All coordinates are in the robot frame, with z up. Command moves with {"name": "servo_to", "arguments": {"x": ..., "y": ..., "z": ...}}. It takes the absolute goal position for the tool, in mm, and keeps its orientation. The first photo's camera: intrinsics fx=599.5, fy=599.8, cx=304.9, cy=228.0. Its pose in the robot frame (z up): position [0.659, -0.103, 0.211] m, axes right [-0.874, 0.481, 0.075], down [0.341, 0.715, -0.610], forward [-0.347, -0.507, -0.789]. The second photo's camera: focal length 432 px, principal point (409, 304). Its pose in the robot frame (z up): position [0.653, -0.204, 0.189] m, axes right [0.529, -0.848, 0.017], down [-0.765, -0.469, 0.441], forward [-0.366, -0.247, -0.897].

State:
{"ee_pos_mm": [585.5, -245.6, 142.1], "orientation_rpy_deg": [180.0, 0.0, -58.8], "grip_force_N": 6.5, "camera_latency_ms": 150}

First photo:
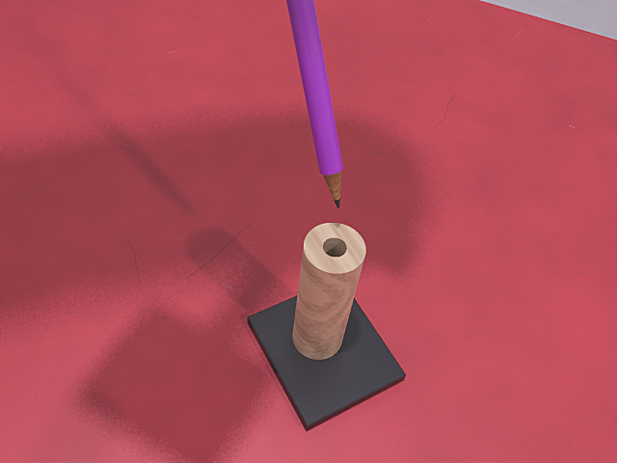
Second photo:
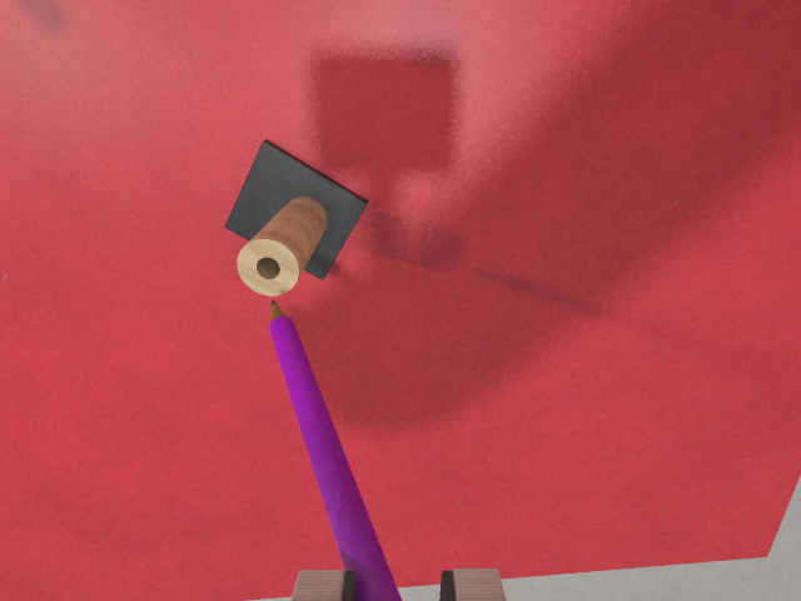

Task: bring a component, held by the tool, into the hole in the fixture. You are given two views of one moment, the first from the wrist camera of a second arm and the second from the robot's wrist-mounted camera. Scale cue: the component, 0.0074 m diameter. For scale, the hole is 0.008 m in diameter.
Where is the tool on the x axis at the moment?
585.5

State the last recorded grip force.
6.5 N

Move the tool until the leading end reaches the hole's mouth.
{"name": "servo_to", "arguments": {"x": 589.2, "y": -239.0, "z": 130.6}}
